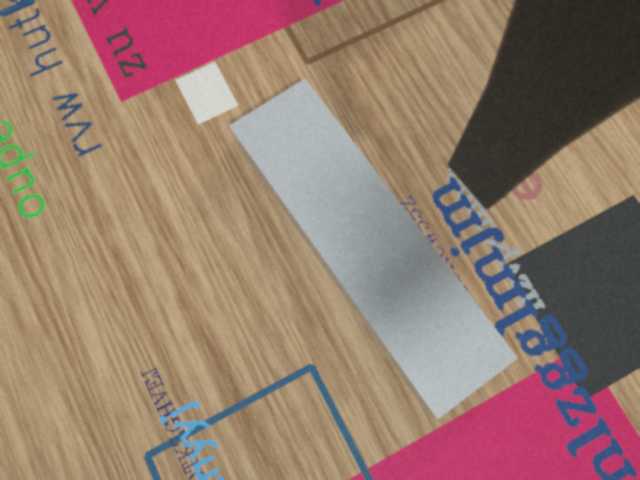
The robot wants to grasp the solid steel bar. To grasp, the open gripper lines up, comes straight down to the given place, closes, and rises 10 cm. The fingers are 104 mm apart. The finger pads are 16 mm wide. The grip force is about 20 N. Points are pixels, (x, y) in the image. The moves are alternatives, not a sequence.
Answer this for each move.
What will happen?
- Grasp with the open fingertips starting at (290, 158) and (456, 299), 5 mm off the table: A finger hits the solid steel bar on the way in.
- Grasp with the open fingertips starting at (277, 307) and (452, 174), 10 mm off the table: It's held firmly, and lifts cleanly.
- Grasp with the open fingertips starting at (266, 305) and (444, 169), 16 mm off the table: It's held firmly, and lifts cleanly.
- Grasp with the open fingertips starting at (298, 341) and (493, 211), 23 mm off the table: The fingers miss it, and close on air.
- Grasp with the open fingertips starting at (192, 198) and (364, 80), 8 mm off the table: It swings in the fingers, since they grip too far from its center of mass.
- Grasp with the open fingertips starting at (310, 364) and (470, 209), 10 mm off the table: It swings in the fingers, since they grip too far from its center of mass.
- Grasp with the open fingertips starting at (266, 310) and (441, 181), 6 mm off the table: It's held firmly, and lifts cleanly.
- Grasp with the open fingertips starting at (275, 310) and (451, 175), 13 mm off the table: It's held firmly, and lifts cleanly.
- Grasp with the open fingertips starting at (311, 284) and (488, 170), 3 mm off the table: It's held firmly, and lifts cleanly.
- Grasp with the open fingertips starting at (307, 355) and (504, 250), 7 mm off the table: It swings in the fingers, since they grip too far from its center of mass.
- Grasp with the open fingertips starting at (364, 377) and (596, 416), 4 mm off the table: It slips out as the fingers close.
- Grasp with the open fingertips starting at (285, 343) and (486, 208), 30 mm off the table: The fingers miss it, and close on air.
